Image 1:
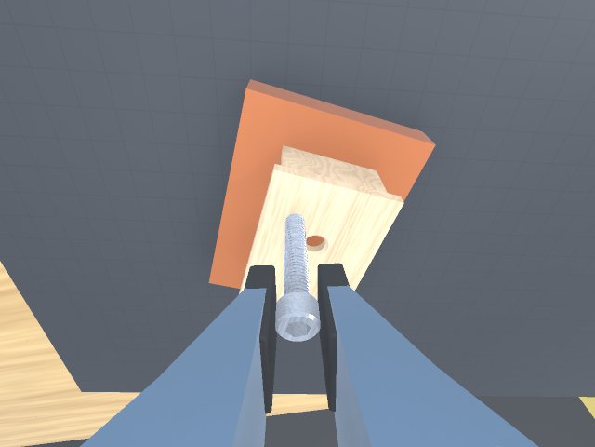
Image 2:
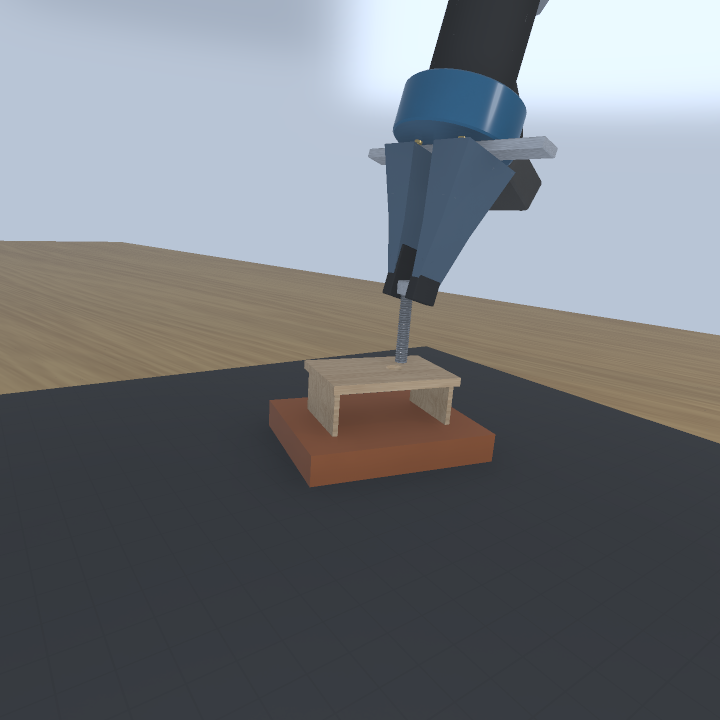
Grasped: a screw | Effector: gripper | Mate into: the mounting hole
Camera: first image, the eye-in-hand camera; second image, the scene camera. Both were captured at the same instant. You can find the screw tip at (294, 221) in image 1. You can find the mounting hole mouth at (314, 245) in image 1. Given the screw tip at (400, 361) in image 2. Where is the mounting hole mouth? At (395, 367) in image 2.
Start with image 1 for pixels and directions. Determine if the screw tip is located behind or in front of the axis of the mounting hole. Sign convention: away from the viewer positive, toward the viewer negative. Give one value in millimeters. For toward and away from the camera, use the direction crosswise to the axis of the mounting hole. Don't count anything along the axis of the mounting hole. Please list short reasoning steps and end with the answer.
Image 1: tip at (294, 221), mounting hole at (314, 245)
Image 2: tip at (400, 361), mounting hole at (395, 367)
Let g be the gap along the axis, d the offset away from image 1's camera, and s the offset to the right in image 1
s ≈ -7.5 mm
In image 1 it looks -10.4 mm out along the axis: 0.63 g + 0.77 d + 0.03 s = -10.4
In image 2 it looks 4.1 mm out along the axis: 0.96 g - 0.2 d - 0.18 s = 4.1
Solving: g = 0.1 mm, d = -13.3 mm
=> -13.3
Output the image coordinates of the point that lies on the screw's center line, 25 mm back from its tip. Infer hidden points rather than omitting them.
(296, 263)
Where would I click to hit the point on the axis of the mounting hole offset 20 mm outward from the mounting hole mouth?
(318, 279)
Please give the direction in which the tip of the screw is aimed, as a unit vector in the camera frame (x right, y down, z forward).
[-0.02, -0.58, 0.82]
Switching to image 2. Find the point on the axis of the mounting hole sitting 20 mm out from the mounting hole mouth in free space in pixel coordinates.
(398, 335)
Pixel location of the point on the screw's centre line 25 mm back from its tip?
(404, 323)
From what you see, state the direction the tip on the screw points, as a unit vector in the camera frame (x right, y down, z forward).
[-0.07, 0.96, 0.26]
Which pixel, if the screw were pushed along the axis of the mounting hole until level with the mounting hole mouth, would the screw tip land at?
(400, 361)
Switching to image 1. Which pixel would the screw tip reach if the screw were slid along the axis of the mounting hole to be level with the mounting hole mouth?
(294, 221)
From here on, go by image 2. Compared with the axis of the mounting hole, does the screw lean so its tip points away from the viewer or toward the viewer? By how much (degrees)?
0 degrees
